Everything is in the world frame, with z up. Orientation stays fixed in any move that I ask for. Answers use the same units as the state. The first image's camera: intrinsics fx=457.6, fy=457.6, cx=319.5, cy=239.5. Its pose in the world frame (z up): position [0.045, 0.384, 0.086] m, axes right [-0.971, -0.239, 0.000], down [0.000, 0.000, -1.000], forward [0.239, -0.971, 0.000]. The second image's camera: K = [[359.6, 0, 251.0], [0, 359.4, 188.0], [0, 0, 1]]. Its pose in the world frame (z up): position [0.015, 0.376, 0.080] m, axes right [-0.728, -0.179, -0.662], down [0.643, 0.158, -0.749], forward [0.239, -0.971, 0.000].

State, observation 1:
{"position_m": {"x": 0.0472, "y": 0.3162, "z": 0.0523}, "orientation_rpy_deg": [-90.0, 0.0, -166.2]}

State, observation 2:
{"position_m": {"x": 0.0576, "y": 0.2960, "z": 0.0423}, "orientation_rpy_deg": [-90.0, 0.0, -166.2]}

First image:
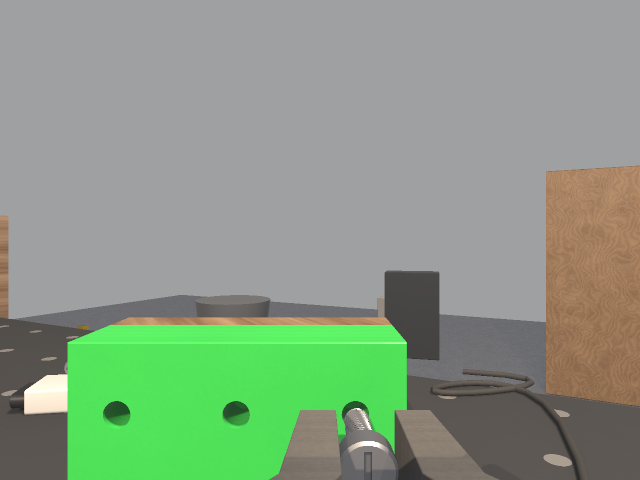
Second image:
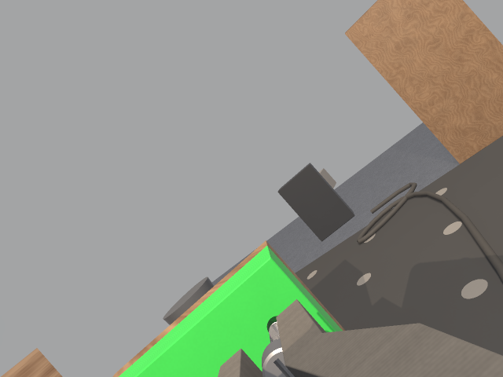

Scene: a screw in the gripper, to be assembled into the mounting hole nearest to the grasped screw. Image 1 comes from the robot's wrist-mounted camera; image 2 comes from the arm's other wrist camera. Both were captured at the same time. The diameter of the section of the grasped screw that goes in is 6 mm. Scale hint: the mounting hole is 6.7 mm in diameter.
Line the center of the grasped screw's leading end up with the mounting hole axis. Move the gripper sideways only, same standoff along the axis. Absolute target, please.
{"x": 0.0576, "y": 0.2960, "z": 0.0423}
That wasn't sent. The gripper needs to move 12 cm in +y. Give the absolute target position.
{"x": 0.0576, "y": 0.4160, "z": 0.0423}
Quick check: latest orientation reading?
[-90.0, 0.0, -166.2]
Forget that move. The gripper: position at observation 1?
{"x": 0.0472, "y": 0.3162, "z": 0.0523}
